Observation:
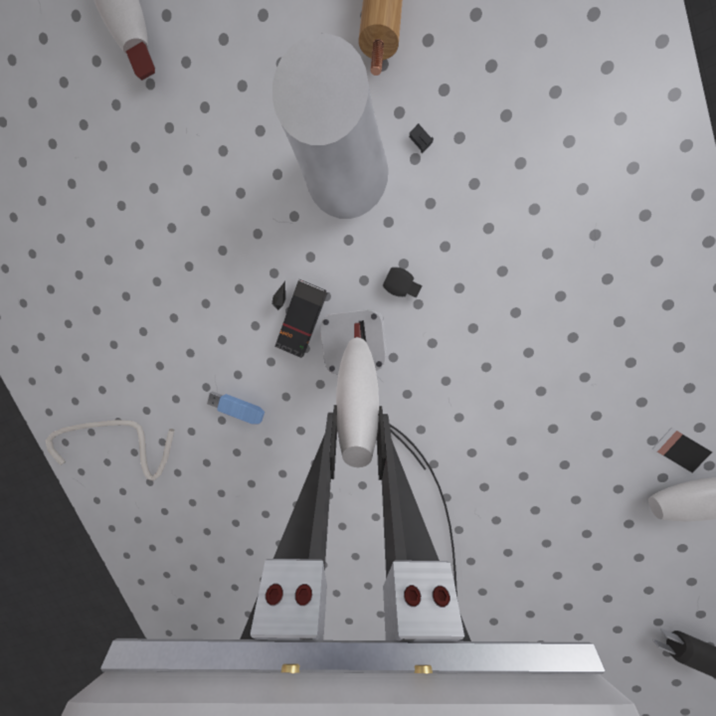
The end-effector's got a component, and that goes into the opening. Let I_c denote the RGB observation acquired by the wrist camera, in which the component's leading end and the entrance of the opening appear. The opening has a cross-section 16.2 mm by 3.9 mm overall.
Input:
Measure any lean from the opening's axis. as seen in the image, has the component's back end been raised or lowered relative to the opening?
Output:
it's been lowered.
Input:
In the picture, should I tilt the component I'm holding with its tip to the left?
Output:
No
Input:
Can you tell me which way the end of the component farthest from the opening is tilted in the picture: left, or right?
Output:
Right
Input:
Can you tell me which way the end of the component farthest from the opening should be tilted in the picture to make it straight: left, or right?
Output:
Left
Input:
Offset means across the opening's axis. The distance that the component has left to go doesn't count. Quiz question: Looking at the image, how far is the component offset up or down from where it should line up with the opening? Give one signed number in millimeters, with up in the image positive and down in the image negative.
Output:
+2.1 mm
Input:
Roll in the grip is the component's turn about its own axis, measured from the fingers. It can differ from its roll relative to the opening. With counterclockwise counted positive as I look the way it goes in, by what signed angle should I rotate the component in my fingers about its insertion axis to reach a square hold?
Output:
-6.9°
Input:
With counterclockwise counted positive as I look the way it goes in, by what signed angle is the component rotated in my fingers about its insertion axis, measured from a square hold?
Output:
6.9°
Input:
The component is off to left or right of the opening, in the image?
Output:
Left
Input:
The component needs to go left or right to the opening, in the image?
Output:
Right
